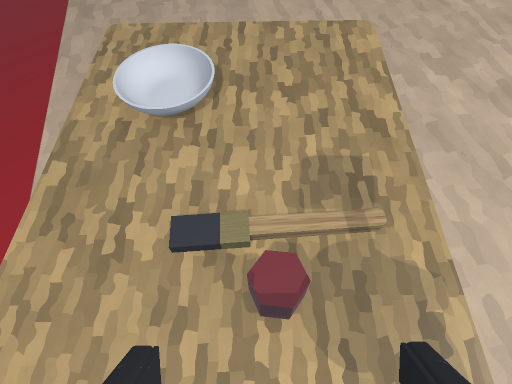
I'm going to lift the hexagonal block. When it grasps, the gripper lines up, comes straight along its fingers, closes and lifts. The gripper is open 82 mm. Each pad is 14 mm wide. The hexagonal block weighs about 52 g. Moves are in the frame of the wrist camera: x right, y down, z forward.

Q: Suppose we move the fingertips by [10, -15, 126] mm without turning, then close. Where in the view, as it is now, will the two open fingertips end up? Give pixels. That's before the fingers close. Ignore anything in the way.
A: [224, 252] and [335, 250]

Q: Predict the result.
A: The fingers miss it, and close on air.

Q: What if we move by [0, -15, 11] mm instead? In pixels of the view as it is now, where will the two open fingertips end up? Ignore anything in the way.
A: [169, 308] and [385, 304]

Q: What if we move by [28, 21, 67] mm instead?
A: [247, 336] and [395, 334]

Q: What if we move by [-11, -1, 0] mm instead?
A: [130, 362] and [368, 358]
